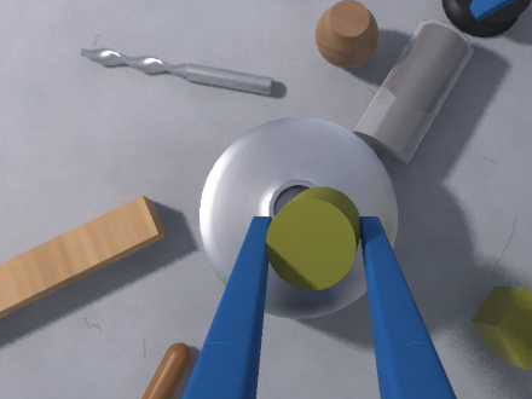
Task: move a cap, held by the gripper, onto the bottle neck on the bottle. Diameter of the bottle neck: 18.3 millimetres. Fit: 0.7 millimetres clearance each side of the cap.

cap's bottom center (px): (322, 226)
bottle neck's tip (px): (298, 209)
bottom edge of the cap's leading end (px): (323, 266)
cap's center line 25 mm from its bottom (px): (310, 243)
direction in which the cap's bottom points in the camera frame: [0.13, 0.05, 0.99]
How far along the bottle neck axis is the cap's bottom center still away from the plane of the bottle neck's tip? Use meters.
Hard to tell when looking along the axis: probably 0.0000 to 0.0150 m. A side view would settle it.
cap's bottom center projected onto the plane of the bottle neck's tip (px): (321, 228)
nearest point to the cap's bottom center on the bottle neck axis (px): (297, 206)
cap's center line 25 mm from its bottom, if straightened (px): (323, 219)
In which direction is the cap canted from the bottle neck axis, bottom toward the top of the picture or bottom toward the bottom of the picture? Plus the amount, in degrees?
up, 14 deg
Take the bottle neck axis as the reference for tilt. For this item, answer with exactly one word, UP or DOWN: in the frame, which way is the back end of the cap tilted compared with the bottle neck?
DOWN
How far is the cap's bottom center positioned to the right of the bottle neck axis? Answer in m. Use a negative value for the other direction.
0.0071
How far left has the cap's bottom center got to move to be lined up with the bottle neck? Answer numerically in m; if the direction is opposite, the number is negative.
0.0071
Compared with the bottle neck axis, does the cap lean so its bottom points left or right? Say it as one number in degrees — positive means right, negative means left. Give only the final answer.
8
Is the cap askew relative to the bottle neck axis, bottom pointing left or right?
right
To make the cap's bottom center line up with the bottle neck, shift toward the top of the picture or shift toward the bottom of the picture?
up
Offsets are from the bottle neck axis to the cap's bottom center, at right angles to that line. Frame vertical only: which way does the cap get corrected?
Toward the top
